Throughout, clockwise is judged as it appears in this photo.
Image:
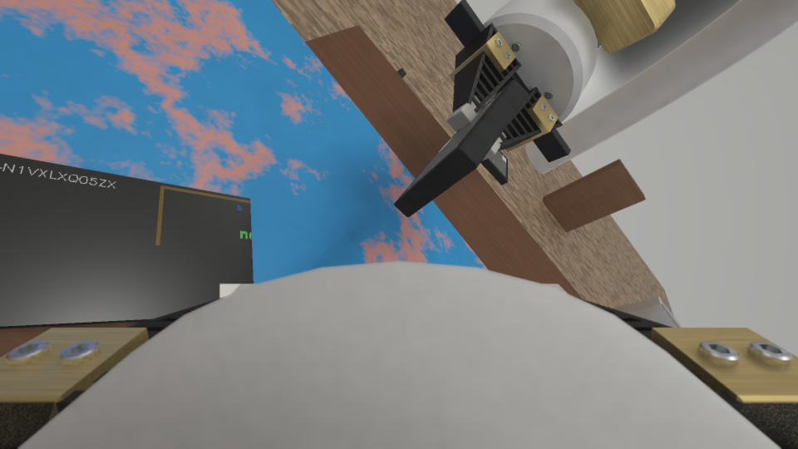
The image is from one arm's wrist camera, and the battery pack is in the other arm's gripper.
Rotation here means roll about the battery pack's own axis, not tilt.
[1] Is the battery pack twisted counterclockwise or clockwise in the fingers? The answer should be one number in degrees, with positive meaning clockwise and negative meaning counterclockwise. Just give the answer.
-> -9
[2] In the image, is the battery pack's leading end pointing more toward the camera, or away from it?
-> Toward
